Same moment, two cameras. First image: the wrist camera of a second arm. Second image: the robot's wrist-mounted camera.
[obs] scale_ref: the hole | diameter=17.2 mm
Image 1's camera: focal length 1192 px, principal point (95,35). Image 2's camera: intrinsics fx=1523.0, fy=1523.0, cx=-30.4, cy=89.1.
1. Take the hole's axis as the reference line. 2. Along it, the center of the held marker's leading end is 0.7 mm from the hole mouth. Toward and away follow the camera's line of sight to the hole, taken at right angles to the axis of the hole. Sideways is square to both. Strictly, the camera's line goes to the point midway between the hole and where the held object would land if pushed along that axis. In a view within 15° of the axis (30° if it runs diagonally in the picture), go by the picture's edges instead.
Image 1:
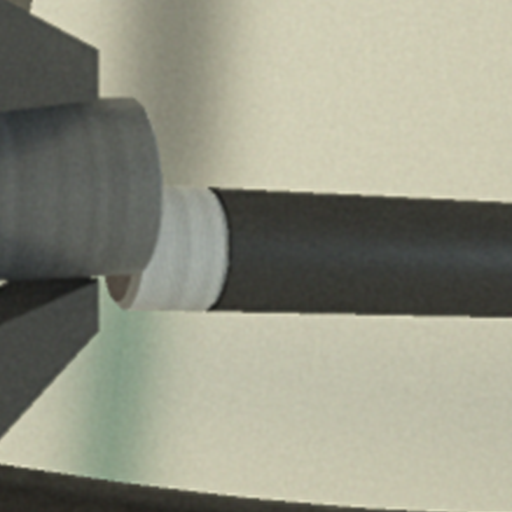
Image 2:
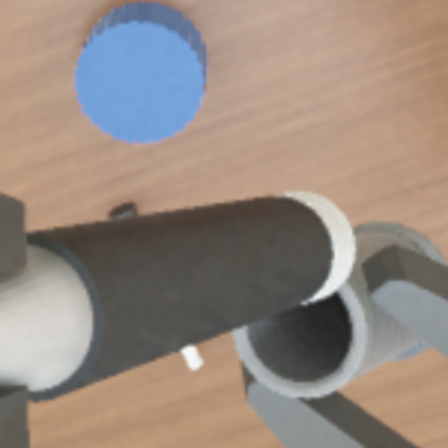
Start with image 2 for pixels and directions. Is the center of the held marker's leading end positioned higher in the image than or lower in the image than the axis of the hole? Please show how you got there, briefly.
Leading end at (302,245), hole at (296,327)
Gap along the axis ≈ 0.7 mm
Pushed straight in, it lands at (304,245)
Its miss has a component of 75.2 px up in the image
Scale that way ≈ 6.66 px/mm
Offset = 75.2 / 6.66 = 11.3 mm
=> Higher

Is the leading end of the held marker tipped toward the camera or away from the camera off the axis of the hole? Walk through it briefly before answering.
Leading end at (302,245)
50 mm back along its center line: (187,275)
If it were straight, that would be at (160,288)
The difference has a component of 29.7 px toward the camera
At about 7.24 px/mm, that's 29.7 / 7.24 = 4.1 mm
Its tail end leans asin(4.1 / 50) = 5° that way, so its leading end points away from the camera
=> Away

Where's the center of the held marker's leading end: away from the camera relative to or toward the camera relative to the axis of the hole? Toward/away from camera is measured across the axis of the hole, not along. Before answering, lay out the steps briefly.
Image 2: leading end at (302,245), hole at (296,327)
Image 1: leading end at (118,245), hole at (134,184)
Let g be the gap along the axis, d the offset away from image 2's camera, and s the offset downward in image 2
s ≈ -11.3 mm
In image 2 it looks -6.1 mm out along the axis: 0.39 g + 0.92 d + 0.06 s = -6.1
In image 1 it looks -2.5 mm out along the axis: 0.95 g - 0.05 d + 0.31 s = -2.5
Solving: g = 0.7 mm, d = -6.2 mm
=> Toward
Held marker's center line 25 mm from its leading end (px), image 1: (293,251)
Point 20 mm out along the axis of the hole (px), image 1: (282,178)
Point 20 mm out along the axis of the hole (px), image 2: (245,349)
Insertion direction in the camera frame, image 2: [0.54, -0.02, 0.84]
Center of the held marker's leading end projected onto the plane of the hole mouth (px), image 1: (113,246)
